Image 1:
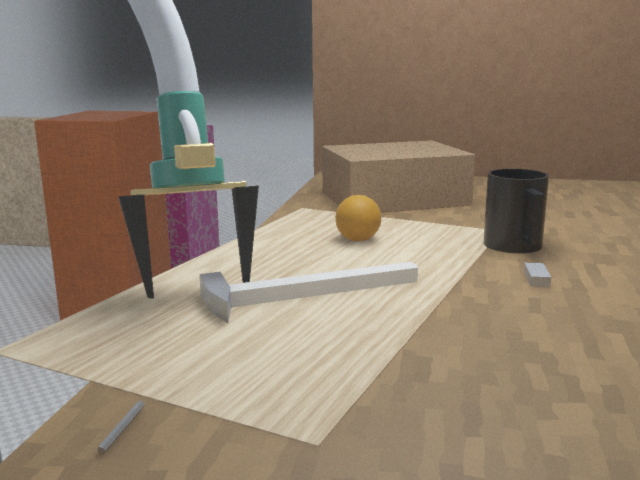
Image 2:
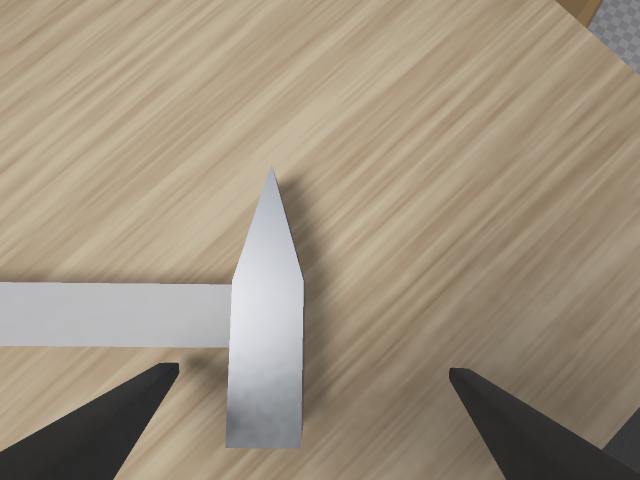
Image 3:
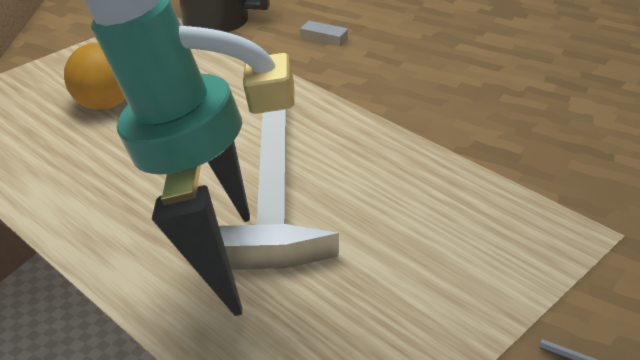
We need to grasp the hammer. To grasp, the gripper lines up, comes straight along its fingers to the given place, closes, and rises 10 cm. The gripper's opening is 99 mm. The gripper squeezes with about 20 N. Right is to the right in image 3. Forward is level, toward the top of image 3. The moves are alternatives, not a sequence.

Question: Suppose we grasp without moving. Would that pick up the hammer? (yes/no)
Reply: yes

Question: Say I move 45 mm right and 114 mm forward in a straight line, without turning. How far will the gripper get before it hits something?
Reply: About 16 mm

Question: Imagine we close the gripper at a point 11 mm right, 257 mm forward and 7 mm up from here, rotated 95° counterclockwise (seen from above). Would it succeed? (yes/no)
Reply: no

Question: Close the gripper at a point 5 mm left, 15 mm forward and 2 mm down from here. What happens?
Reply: It's held firmly, and lifts cleanly.

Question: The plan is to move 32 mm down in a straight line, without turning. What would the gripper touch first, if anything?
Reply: The table
